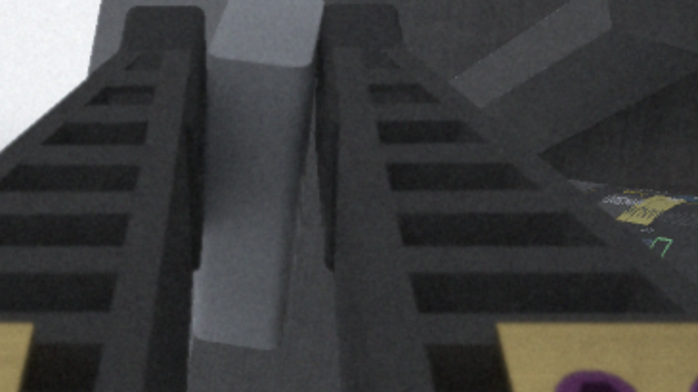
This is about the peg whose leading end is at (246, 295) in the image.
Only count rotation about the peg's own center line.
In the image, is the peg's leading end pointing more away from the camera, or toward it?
away
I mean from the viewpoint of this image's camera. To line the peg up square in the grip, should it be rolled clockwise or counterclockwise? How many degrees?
counterclockwise, 8°
